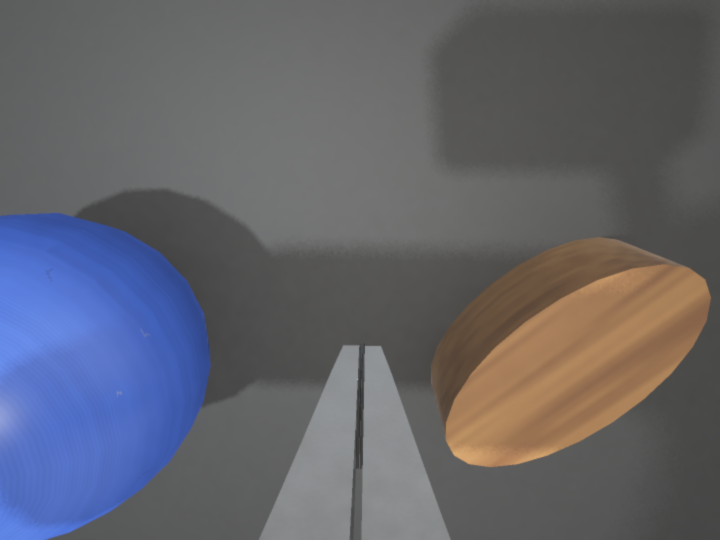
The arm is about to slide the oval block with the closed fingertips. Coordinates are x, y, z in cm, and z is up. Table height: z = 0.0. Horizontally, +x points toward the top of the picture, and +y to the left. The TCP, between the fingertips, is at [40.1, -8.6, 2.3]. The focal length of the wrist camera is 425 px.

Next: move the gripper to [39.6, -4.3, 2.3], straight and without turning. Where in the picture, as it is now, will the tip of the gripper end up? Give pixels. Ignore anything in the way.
[206, 385]

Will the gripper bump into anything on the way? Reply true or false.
true

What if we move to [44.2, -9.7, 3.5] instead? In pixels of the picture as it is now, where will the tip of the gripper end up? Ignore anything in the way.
[413, 228]
